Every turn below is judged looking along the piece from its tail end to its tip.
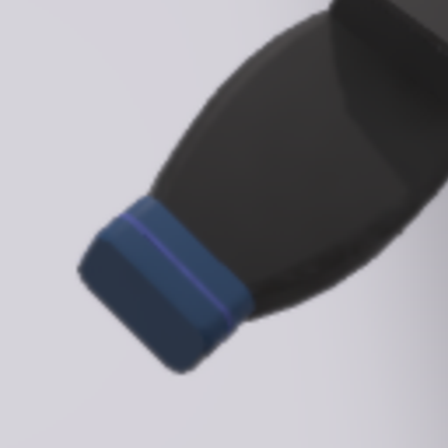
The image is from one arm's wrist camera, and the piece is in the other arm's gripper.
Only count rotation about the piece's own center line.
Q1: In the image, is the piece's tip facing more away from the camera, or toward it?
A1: Toward
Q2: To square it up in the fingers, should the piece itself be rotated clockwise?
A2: Yes
